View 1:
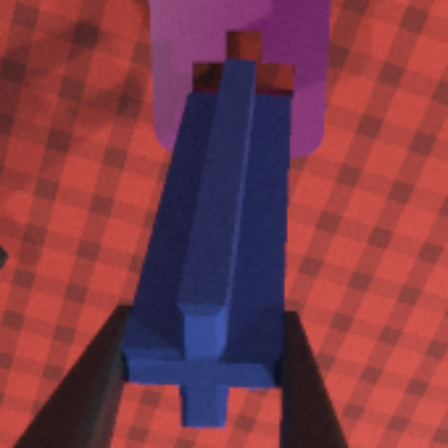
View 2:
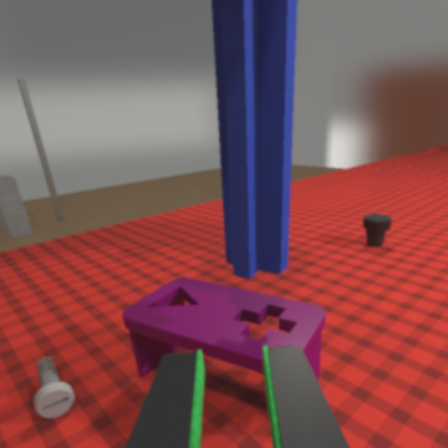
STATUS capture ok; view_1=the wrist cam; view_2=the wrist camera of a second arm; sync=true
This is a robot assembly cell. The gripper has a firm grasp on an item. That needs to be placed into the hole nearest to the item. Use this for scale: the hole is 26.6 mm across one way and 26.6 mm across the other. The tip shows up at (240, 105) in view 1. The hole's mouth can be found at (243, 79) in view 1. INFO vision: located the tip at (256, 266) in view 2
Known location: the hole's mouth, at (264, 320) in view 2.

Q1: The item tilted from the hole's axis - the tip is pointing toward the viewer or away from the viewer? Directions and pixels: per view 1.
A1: Toward

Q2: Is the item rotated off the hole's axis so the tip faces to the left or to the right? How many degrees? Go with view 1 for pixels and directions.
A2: 1 deg right

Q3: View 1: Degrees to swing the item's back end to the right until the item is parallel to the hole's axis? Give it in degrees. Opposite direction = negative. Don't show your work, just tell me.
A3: 1

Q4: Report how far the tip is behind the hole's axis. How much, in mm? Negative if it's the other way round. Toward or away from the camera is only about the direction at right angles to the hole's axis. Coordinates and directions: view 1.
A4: -2.8

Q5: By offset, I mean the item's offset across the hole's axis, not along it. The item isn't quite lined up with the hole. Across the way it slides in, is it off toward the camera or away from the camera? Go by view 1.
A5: toward

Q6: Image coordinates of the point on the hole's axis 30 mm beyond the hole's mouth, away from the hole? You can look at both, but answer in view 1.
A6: (238, 126)

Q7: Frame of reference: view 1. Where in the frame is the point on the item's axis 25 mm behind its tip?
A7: (233, 154)

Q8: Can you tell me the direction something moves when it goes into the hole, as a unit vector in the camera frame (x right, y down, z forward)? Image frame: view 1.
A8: [-0.01, -0.48, 0.88]

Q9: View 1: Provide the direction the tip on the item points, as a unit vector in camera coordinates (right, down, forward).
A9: [0.02, -0.51, 0.86]

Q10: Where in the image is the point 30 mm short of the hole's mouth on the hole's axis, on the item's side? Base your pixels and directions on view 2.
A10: (262, 255)

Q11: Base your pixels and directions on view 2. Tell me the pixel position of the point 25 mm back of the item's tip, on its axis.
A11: (255, 205)

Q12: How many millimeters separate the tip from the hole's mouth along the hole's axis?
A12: 24.5 mm

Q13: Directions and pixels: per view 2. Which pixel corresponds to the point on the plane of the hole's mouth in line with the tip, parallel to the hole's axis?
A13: (258, 319)

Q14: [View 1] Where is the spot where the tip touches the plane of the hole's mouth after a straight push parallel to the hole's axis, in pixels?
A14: (243, 69)

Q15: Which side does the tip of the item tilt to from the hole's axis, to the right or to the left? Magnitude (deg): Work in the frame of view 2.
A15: 2 deg left

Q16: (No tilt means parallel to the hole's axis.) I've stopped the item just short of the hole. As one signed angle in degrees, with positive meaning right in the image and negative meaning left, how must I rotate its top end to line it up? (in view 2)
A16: -2°
